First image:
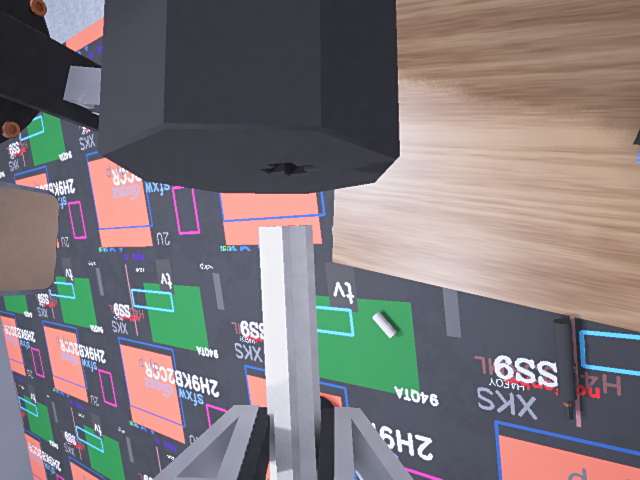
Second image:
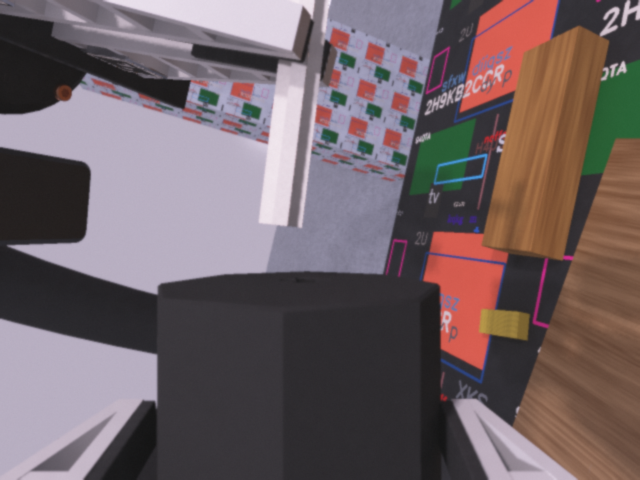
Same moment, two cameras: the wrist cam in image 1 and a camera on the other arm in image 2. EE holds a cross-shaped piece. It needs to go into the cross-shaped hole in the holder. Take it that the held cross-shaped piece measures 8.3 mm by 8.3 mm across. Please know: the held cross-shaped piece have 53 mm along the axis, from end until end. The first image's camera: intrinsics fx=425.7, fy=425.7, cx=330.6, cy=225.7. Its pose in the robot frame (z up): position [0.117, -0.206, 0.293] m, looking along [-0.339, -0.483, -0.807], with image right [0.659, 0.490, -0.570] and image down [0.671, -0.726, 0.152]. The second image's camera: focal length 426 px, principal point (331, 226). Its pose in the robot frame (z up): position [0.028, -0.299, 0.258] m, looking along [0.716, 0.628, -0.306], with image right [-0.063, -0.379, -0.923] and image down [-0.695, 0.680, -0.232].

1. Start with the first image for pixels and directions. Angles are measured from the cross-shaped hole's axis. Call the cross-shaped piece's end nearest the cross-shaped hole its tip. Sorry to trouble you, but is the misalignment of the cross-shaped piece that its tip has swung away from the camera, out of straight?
No
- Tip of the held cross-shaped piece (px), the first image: (285, 226)
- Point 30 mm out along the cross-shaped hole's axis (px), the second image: (305, 124)
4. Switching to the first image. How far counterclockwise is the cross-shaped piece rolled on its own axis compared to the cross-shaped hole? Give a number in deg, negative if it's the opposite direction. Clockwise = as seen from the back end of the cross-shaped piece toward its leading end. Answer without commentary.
+4
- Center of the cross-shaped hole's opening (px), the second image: (305, 279)
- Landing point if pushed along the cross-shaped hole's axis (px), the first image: (285, 162)
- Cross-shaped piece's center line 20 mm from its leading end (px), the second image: (293, 124)
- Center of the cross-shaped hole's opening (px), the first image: (290, 169)
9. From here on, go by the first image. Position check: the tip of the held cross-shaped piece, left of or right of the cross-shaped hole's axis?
Left
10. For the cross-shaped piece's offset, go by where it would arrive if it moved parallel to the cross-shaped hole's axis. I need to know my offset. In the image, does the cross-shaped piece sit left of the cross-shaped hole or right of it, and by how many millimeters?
Left of it, 1 mm
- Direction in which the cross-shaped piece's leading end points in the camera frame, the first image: [-0.04, -1.00, -0.02]
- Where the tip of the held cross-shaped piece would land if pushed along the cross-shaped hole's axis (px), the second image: (280, 279)
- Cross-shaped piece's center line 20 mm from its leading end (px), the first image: (291, 348)
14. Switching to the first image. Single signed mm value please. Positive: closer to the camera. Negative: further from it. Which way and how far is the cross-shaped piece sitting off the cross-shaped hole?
5
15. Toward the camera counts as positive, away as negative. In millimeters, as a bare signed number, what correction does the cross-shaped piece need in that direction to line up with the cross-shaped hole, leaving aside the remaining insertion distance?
-5
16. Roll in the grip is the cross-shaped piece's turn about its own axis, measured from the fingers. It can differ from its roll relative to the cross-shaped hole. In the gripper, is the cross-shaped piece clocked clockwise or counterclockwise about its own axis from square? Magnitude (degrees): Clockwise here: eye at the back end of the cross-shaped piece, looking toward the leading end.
20° counterclockwise
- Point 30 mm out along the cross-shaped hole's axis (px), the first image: (290, 343)
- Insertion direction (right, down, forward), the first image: [-0.01, -0.99, 0.10]
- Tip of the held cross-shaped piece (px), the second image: (280, 225)
